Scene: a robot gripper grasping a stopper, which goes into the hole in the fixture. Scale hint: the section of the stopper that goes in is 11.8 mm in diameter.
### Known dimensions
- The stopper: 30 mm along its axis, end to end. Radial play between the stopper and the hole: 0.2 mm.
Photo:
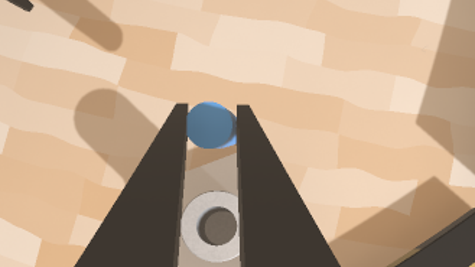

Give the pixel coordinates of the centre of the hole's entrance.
(216, 226)

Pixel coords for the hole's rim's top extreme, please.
(216, 206)

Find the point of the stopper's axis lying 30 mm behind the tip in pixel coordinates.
(208, 125)

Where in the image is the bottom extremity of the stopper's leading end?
(226, 146)

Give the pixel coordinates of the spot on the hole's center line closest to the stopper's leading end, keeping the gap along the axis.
(216, 225)

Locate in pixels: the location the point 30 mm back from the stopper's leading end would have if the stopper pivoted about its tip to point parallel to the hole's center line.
(220, 110)

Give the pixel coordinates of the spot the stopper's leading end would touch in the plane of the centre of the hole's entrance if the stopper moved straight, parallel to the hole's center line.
(226, 130)

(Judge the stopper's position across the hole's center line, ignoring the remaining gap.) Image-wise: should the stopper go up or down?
Down

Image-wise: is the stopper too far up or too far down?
Too far up

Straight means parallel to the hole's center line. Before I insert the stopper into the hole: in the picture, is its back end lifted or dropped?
Dropped

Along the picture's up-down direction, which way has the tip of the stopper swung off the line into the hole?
Upward

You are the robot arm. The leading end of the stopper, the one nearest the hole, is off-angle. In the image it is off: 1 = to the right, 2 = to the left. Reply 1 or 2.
1

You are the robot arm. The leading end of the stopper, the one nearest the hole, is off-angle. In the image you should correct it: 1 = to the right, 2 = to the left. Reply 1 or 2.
2
